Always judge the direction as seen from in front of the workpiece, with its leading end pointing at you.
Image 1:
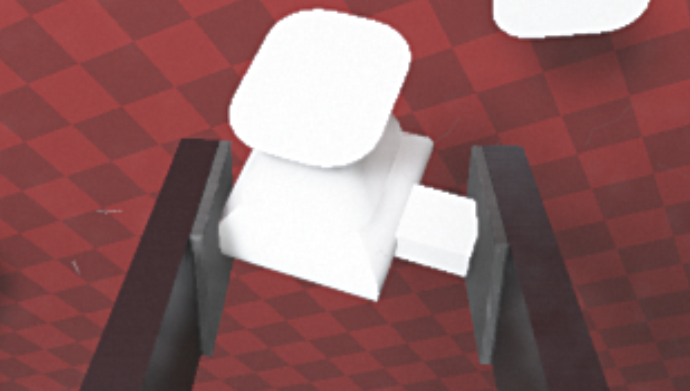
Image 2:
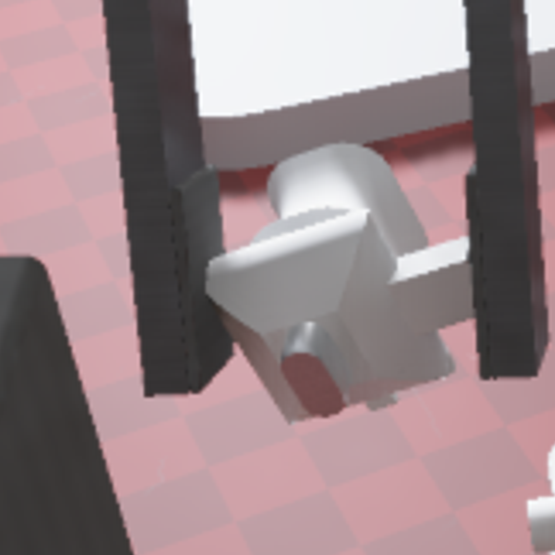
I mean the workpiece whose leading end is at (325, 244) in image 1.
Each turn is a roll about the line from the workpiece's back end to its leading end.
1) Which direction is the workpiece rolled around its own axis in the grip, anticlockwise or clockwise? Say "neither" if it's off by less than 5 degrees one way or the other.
anticlockwise
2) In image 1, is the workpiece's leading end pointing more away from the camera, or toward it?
away
